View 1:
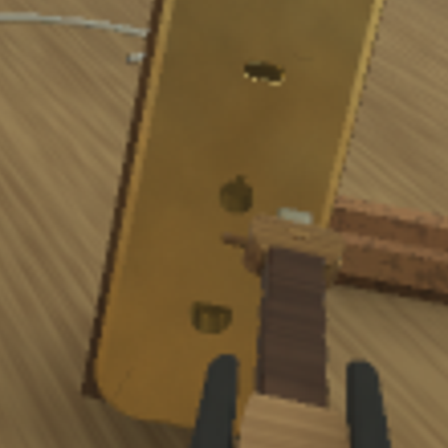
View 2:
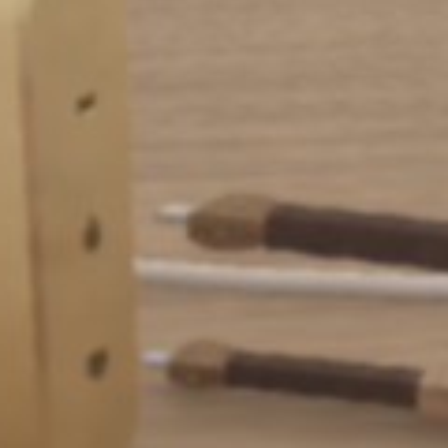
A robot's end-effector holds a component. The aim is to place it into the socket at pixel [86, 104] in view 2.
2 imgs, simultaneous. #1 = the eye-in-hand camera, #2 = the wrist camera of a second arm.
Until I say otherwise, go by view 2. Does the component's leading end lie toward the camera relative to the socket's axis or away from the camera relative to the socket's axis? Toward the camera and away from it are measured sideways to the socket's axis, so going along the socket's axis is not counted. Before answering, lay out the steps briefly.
View 2: tip at [161, 213], socket at [86, 104]
View 1: tip at [294, 215], socket at [264, 71]
Let g be the gap along the axis, d the offset away from view 2's camera, and s the offset downward in view 2
s ≈ 12.1 mm
In view 2 it looks 10.3 mm out along the axis: 0.88 g + 0.48 d - 0.02 s = 10.3
In view 1 it looks 5.3 mm across the axis (right is positive): 0.92 d - 0.39 s = 5.3
Solving: g = 6.0 mm, d = 10.9 mm
=> Away
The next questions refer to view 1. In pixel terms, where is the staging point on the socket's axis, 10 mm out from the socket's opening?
[261, 97]
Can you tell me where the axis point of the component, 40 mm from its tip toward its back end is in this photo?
[290, 387]
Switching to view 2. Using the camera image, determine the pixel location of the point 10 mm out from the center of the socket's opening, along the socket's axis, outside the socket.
[162, 110]
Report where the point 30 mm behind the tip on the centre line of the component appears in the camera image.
[396, 240]
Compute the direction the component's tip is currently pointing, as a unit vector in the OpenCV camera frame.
[-0.86, -0.15, 0.49]
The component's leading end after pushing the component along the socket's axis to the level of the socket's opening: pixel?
[118, 208]
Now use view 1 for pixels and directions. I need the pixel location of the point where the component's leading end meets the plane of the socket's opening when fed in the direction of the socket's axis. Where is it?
[294, 196]
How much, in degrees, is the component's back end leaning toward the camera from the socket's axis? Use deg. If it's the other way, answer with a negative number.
0
